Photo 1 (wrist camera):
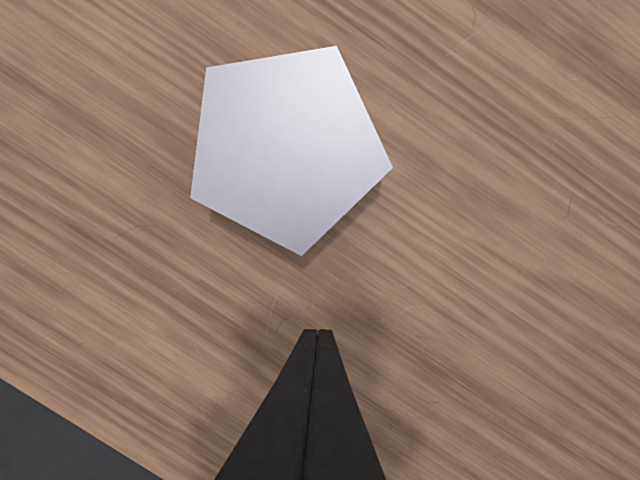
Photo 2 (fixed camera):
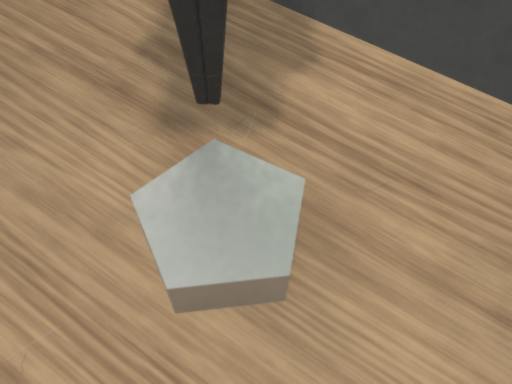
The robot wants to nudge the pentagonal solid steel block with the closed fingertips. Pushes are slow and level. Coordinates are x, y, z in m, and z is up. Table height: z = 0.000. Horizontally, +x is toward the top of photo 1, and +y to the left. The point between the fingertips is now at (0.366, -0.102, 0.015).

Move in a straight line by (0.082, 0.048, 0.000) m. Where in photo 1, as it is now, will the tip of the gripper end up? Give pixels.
(205, 156)

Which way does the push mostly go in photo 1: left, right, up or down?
up

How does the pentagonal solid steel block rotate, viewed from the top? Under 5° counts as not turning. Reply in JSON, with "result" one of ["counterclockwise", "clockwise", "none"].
{"result": "clockwise"}

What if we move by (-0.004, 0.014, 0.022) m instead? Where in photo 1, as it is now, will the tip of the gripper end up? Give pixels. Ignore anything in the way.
(279, 372)

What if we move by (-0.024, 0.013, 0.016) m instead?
(285, 409)

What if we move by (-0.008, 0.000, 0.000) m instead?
(317, 357)
